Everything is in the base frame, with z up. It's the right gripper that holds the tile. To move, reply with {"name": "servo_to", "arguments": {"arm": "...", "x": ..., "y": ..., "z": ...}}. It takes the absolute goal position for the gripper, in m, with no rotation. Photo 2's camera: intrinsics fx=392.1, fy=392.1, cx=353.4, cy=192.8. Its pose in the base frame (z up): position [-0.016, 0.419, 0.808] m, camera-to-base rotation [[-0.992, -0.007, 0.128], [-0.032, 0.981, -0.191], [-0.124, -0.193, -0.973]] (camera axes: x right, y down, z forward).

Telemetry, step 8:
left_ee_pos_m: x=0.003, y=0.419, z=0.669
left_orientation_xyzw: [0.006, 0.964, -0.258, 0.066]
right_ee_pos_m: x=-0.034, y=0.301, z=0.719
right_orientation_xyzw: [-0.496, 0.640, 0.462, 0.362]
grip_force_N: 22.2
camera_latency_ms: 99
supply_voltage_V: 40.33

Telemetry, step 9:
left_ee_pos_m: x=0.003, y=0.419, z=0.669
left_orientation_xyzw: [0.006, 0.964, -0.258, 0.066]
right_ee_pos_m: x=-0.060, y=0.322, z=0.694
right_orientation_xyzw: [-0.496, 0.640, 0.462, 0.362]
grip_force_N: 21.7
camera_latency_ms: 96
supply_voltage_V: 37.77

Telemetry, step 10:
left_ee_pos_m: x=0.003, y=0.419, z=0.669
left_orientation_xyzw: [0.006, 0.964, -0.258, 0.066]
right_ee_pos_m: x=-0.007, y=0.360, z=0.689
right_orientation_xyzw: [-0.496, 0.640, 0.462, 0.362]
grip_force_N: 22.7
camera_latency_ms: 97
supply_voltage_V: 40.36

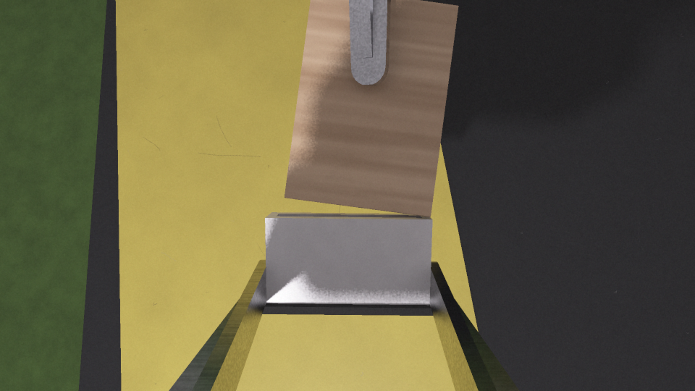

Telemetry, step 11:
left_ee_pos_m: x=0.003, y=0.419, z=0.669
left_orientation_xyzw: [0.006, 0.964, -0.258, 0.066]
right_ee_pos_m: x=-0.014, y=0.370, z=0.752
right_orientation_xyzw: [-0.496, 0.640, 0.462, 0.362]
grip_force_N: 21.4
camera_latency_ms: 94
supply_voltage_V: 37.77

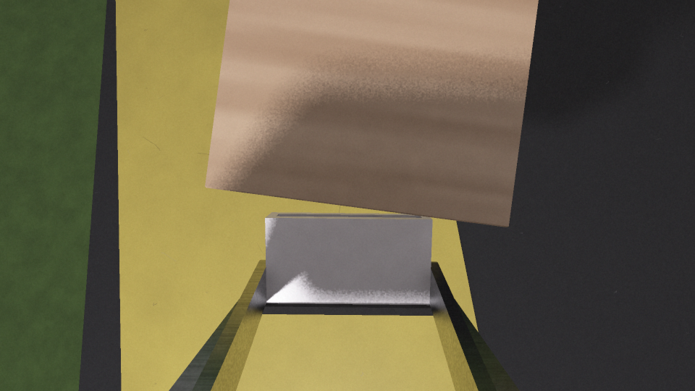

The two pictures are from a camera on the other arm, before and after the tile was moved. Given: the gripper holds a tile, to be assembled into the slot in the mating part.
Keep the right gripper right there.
{"name": "servo_to", "arguments": {"arm": "right", "x": -0.014, "y": 0.370, "z": 0.752}}
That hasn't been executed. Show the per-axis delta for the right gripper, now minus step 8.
x=0.020, y=0.069, z=0.033
